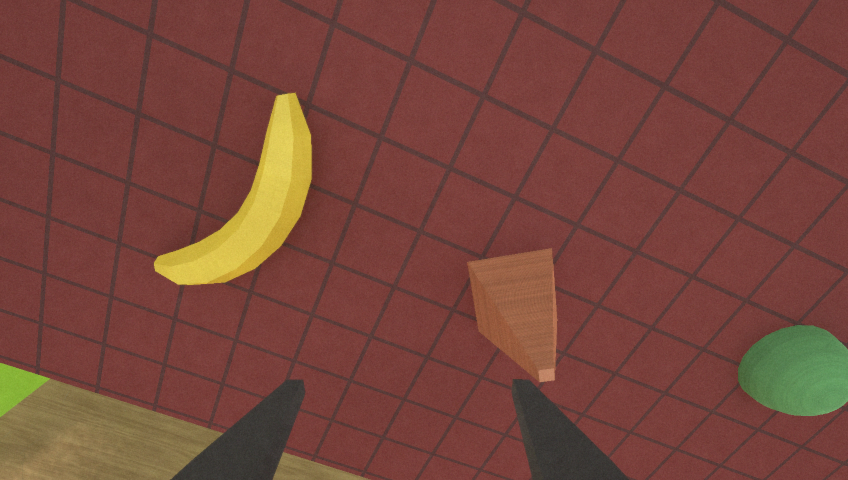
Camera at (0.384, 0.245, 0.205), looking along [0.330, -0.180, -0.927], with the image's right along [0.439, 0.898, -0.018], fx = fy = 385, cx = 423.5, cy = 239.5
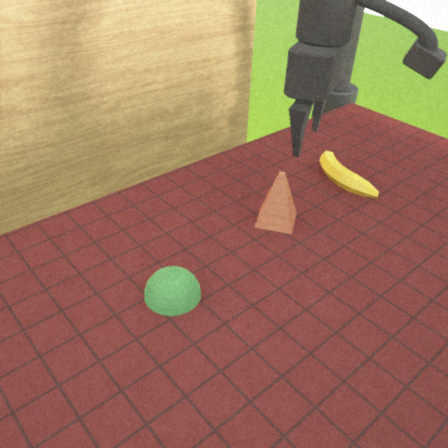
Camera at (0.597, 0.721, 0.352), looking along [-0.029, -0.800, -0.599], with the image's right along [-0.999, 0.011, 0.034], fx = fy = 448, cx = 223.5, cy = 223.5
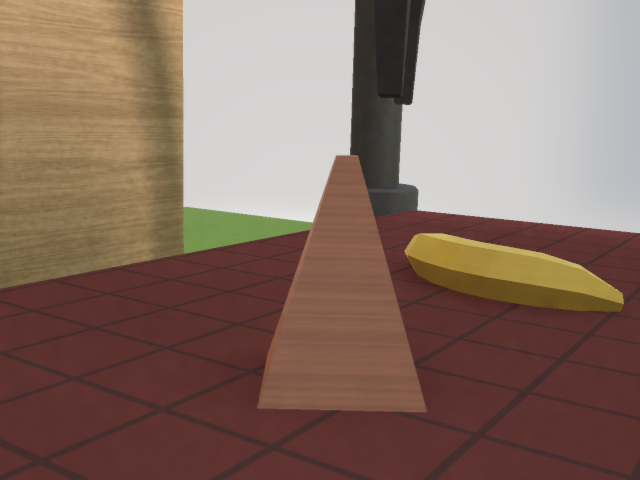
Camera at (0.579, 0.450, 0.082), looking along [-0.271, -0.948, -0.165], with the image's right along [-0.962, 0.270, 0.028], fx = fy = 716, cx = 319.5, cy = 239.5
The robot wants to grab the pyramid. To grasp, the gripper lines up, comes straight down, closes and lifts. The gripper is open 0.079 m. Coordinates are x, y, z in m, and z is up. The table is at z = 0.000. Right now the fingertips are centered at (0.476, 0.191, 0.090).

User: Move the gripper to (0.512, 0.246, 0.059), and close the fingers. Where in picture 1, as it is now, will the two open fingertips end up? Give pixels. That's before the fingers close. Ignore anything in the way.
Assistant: (469, 353) and (641, 352)

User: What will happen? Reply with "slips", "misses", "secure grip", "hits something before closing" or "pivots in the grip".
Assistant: secure grip

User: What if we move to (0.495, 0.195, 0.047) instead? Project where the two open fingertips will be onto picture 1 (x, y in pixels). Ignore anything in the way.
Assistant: (358, 347) and (516, 347)

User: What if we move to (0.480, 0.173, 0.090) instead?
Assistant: (273, 408) and (473, 408)
